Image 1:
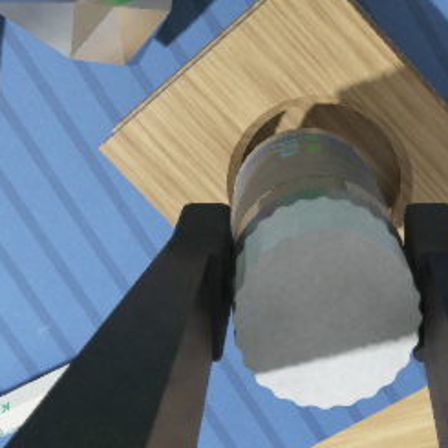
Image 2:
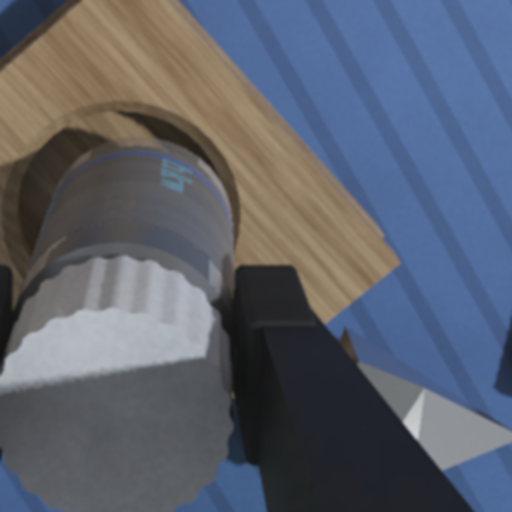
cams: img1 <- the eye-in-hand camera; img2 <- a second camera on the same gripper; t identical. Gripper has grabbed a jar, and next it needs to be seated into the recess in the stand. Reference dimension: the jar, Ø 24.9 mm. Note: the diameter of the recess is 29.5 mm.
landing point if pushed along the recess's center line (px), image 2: (141, 212)
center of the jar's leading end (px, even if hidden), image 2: (141, 217)
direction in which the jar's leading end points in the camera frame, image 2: [0.07, -0.24, 0.97]
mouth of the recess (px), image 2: (121, 216)
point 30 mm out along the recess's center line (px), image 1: (320, 255)
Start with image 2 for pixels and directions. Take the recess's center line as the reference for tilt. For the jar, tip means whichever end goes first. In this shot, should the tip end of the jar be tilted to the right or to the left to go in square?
It should be tilted to the left.
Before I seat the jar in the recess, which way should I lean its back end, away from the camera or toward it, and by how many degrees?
Toward the camera, by 3 degrees.
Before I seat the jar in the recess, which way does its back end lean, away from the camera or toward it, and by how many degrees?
Away from the camera, by 3 degrees.
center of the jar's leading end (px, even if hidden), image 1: (304, 193)
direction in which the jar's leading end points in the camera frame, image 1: [-0.07, -0.13, 0.99]
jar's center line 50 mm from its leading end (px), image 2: (112, 411)
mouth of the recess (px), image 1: (319, 185)
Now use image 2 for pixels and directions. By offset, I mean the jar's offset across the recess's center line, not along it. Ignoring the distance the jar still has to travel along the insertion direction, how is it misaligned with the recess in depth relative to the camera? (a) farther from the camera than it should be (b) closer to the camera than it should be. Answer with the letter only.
b
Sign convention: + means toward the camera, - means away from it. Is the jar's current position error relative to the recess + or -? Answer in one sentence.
The error is +.
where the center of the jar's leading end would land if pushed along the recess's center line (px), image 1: (304, 188)
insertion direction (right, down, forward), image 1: [0.00, -0.19, 0.98]
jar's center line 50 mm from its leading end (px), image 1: (326, 314)
